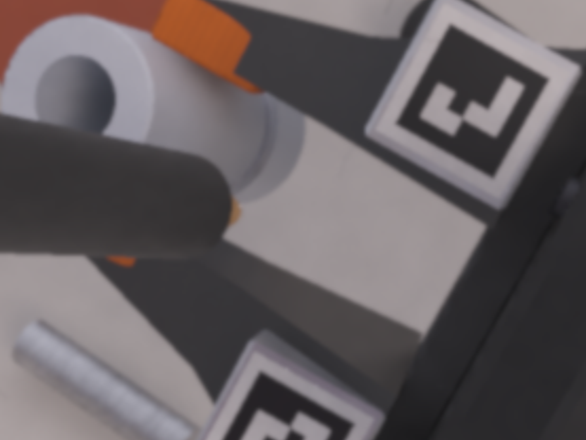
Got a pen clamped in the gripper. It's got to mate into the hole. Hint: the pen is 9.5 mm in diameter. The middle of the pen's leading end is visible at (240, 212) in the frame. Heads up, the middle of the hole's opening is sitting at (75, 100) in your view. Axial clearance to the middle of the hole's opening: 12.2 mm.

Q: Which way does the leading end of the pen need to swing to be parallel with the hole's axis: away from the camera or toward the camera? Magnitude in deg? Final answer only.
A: toward, 1°
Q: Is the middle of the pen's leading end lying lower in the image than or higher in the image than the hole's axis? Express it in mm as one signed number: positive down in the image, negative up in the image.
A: 9.7
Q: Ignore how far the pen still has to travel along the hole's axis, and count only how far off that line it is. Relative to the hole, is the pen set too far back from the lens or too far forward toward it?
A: Too far forward toward the lens, 25.6 mm.
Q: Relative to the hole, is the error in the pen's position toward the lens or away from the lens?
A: Toward the lens
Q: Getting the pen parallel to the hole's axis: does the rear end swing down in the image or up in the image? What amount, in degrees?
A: down, 2°
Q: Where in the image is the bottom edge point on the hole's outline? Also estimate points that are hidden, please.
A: (70, 144)
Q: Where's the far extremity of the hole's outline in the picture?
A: (34, 95)
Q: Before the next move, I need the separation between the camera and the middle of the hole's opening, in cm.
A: 17.1 cm
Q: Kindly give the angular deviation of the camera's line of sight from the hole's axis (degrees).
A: 27°
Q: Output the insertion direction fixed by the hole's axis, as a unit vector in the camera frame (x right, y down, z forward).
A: [0.28, -0.04, 0.96]
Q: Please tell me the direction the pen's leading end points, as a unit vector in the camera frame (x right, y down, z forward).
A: [0.26, -0.01, 0.96]
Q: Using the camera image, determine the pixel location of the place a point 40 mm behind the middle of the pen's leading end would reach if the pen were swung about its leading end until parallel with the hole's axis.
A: (46, 206)
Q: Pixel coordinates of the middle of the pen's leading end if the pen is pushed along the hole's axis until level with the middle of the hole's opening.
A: (281, 214)
